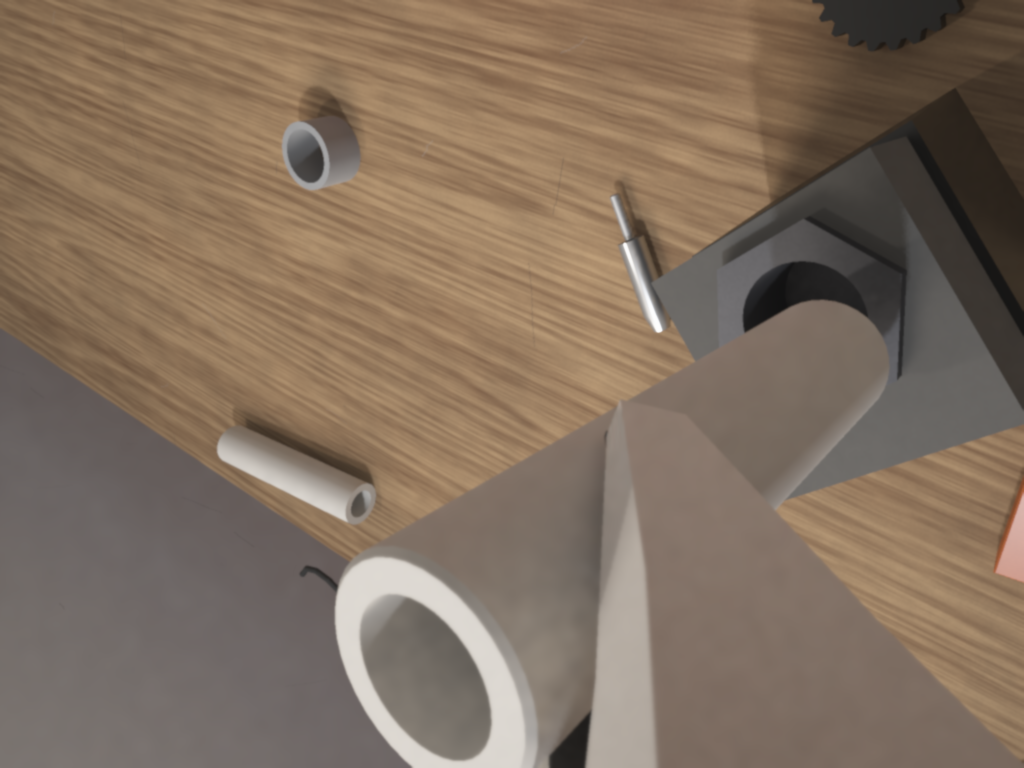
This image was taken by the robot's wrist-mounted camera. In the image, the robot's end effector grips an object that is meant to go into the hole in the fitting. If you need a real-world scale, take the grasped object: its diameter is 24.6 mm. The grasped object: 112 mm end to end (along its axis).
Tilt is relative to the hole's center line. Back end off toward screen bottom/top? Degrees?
Toward screen top, 2°

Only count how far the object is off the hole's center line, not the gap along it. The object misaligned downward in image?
Yes

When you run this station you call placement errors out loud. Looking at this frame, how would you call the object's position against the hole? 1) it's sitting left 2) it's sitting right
2

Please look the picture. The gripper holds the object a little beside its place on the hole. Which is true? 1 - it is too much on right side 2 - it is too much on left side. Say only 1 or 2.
1
